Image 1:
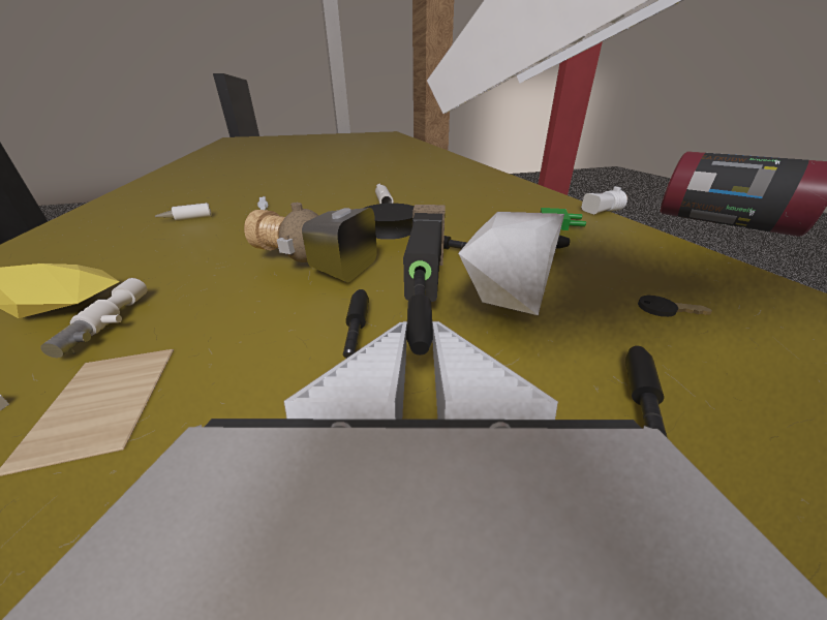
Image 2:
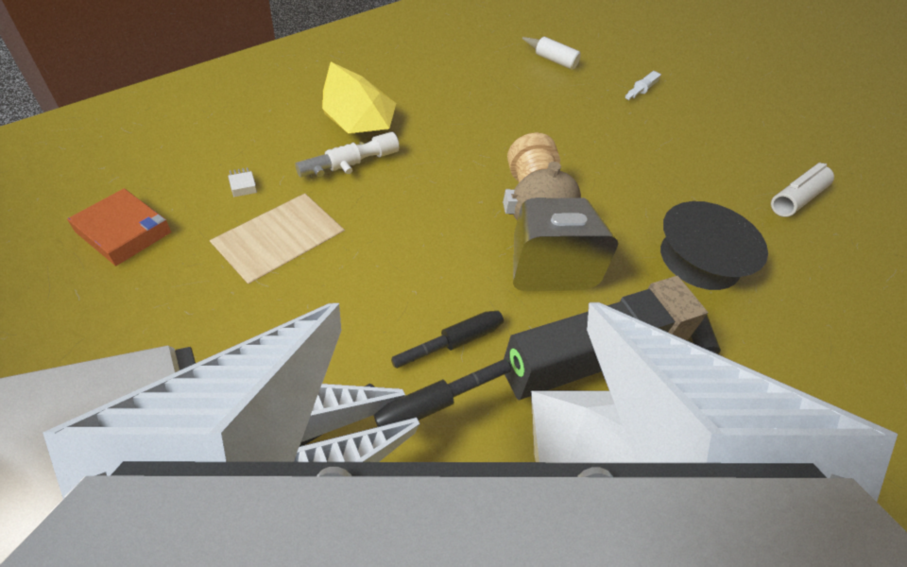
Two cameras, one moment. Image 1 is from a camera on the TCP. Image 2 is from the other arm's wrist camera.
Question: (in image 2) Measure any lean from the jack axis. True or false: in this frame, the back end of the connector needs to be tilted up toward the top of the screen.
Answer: True
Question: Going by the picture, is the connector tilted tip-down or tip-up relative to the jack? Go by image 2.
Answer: tip-up
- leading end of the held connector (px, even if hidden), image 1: [419, 273]
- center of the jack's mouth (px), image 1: [420, 271]
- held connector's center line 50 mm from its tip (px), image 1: [419, 329]
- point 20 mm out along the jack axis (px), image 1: [417, 288]
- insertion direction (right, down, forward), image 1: [0.10, -0.53, 0.84]
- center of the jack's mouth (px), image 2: [516, 362]
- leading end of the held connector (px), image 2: [508, 364]
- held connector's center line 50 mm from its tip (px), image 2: [404, 411]
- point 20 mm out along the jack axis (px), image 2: [475, 375]
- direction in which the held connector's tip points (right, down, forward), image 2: [0.89, -0.34, 0.31]
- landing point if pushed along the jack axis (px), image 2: [516, 362]
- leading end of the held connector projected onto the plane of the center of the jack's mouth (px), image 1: [420, 270]
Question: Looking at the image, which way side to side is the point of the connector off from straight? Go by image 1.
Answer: Left
